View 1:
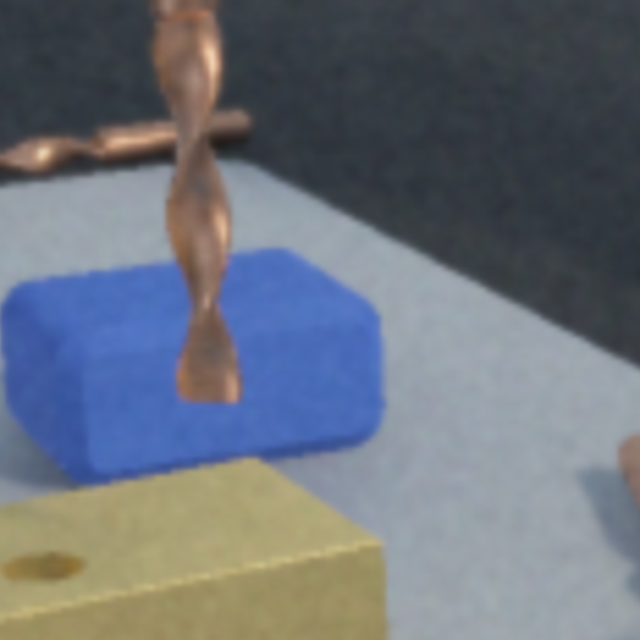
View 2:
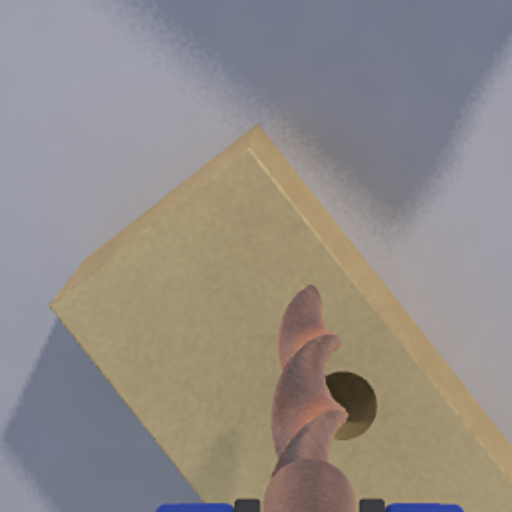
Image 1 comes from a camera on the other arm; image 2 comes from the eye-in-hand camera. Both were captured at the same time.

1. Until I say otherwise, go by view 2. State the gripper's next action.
Shift the held cutter 0.31 cm to the right and 1.63 cm away from the viewer. Then slide it straight in.
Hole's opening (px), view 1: (42, 567)
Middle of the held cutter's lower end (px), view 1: (210, 398)
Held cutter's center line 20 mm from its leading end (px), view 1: (195, 179)
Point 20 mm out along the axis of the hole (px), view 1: (22, 358)
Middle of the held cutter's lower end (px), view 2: (309, 313)
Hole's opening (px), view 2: (342, 405)
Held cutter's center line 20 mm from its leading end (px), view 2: (309, 402)
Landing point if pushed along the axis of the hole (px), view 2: (309, 266)
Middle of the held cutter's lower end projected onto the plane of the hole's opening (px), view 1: (221, 559)

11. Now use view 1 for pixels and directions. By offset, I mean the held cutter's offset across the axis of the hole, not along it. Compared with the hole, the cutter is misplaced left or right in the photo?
Right

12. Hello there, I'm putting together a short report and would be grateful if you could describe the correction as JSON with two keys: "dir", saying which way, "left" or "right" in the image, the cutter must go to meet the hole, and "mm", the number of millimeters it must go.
{"dir": "left", "mm": 16.5}
